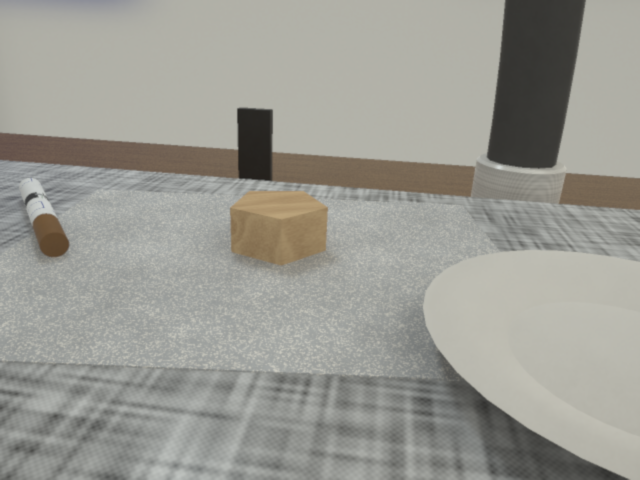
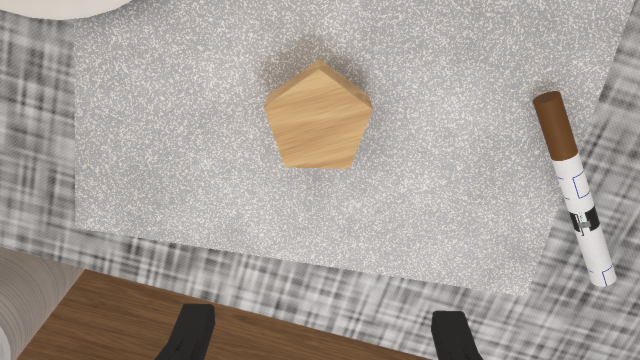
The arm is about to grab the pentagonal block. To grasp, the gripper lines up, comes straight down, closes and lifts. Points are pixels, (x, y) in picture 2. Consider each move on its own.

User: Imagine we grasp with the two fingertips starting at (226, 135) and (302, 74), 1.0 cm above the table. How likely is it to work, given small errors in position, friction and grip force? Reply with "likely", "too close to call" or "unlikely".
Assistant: unlikely

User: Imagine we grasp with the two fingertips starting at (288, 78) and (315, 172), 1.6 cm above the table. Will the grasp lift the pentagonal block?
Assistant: Yes.

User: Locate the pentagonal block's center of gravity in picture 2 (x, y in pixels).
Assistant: (318, 118)

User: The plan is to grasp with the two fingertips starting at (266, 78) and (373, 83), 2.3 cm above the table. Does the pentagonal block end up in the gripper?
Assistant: No

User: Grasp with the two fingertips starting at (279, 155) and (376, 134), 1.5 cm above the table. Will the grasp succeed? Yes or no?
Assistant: Yes

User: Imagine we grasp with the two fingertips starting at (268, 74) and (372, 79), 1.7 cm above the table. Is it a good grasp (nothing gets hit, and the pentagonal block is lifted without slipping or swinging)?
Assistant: No.

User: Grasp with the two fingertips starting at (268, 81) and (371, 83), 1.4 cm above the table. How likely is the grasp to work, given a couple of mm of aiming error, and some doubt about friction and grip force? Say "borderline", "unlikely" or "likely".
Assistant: unlikely

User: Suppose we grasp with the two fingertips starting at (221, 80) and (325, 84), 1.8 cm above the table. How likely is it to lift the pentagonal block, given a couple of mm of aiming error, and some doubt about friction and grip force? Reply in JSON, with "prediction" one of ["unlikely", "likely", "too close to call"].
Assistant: {"prediction": "unlikely"}

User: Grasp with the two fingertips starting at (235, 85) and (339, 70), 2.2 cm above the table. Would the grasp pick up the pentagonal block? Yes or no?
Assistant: No
